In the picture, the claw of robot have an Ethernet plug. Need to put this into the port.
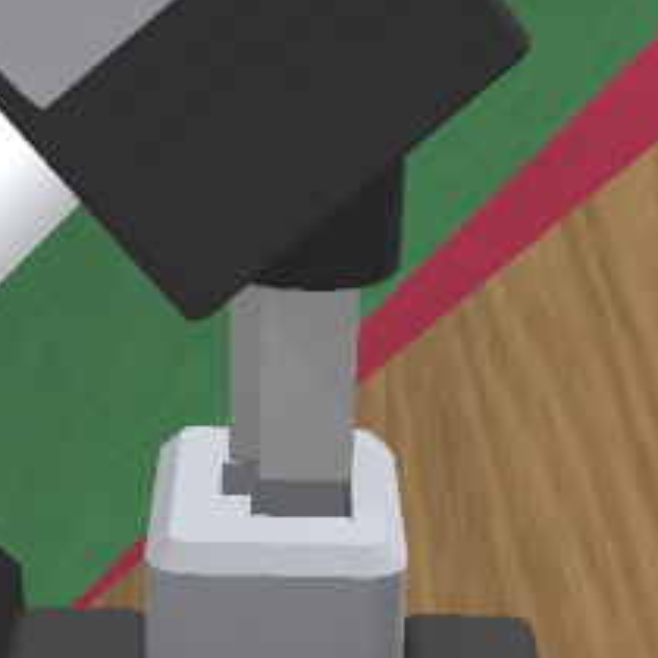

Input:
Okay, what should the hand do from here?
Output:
It's lined up and straight, so guide it straight in.

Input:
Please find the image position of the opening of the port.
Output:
(300, 479)

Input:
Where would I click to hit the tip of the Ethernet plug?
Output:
(304, 449)

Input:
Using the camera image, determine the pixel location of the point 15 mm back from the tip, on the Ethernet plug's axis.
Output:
(309, 256)

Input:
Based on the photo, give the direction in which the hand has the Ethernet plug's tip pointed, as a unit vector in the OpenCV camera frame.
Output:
[-0.01, 0.92, 0.38]

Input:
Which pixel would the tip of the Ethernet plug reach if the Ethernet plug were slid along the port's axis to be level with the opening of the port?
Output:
(303, 478)

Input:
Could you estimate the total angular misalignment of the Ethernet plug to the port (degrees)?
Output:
0 degrees
